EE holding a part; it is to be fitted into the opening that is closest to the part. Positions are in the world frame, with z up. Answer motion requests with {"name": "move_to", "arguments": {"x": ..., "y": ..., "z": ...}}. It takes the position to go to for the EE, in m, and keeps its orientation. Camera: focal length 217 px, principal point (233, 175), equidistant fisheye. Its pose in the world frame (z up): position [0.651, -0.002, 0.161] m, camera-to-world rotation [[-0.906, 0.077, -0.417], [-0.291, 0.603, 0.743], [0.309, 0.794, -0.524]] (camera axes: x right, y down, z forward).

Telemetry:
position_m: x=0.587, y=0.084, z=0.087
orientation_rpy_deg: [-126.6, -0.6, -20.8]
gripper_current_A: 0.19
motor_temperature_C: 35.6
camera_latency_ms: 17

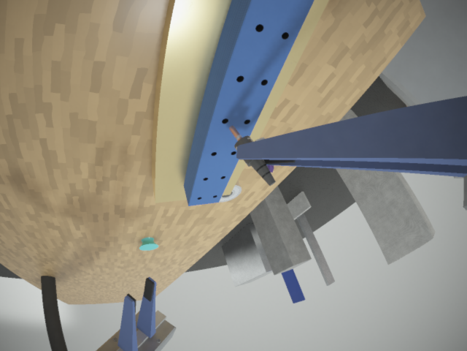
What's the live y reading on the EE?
0.084
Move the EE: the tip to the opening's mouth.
{"name": "move_to", "arguments": {"x": 0.590, "y": 0.083, "z": 0.082}}
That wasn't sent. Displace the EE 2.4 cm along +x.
{"name": "move_to", "arguments": {"x": 0.611, "y": 0.084, "z": 0.087}}
